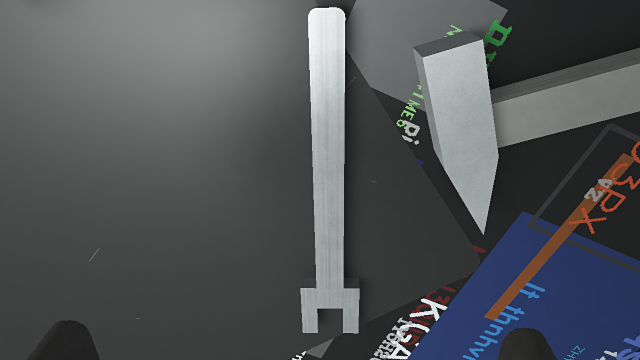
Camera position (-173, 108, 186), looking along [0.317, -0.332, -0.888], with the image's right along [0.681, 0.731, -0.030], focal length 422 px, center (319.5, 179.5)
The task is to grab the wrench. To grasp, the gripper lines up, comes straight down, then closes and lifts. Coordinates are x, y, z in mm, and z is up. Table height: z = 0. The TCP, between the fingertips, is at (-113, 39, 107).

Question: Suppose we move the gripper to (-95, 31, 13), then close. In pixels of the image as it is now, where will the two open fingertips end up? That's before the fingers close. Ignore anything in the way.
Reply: (214, 216) and (434, 218)

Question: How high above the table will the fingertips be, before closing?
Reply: 13 mm

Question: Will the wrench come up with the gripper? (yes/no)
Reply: no
